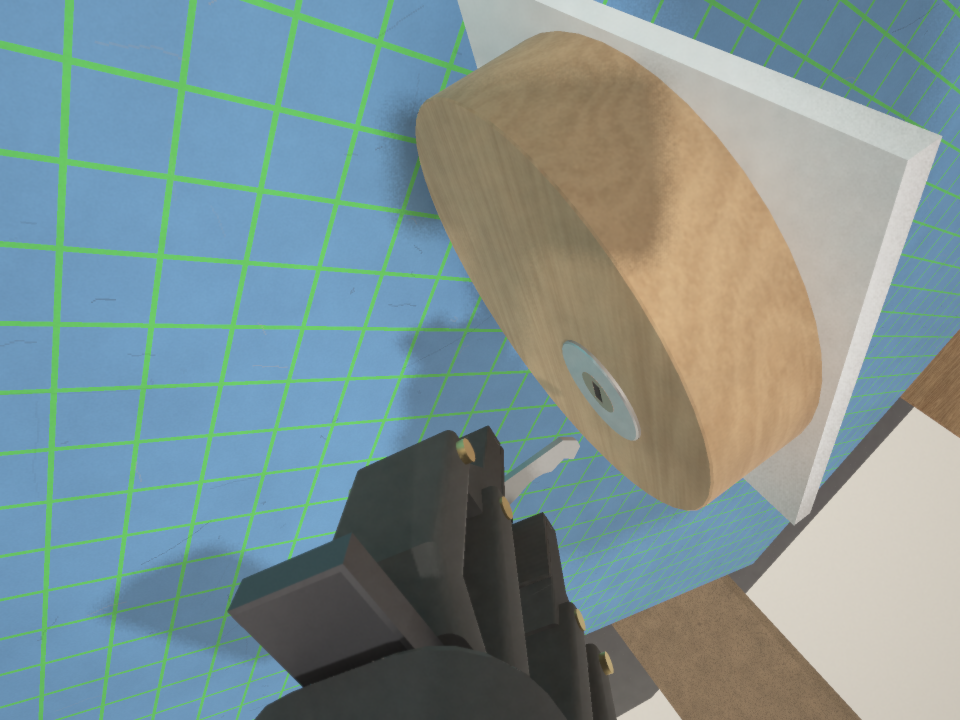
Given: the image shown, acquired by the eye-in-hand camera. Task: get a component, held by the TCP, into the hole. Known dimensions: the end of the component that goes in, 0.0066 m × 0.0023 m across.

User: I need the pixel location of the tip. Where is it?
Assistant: [576, 441]

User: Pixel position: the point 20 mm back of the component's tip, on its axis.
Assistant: [510, 488]

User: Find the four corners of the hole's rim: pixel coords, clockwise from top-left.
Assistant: [592, 380], [599, 388], [603, 403], [595, 396]

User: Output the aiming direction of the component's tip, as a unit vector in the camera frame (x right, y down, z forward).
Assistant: [0.82, -0.56, 0.13]

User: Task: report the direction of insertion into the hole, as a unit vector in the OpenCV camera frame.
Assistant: [0.82, -0.56, 0.13]

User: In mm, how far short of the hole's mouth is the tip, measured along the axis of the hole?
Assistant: 12 mm

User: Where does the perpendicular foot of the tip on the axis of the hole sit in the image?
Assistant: [559, 419]

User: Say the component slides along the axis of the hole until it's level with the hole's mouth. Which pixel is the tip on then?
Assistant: [615, 413]

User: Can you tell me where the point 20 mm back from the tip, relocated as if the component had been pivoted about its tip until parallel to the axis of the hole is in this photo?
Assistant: [510, 488]

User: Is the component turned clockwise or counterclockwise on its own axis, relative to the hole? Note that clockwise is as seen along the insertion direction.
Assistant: Counterclockwise

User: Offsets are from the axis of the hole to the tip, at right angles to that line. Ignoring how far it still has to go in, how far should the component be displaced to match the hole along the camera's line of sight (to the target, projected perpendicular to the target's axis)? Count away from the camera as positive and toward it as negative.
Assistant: +2 mm

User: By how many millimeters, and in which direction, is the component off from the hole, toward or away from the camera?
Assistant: 2 mm toward the camera
